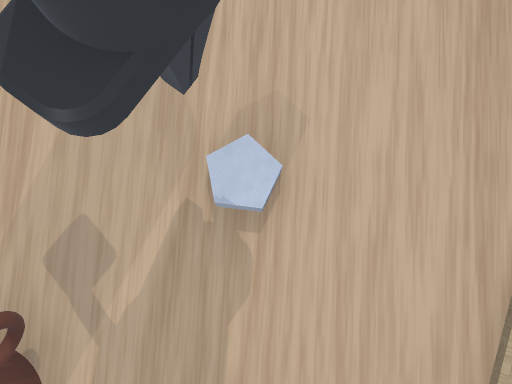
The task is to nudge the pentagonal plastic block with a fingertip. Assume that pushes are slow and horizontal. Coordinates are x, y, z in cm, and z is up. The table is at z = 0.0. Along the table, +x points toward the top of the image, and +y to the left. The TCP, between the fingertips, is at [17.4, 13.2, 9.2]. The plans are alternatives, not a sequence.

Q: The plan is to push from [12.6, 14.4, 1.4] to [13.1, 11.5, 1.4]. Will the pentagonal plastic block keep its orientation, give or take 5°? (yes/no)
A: yes

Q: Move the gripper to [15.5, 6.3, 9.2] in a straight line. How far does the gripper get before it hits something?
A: All the way
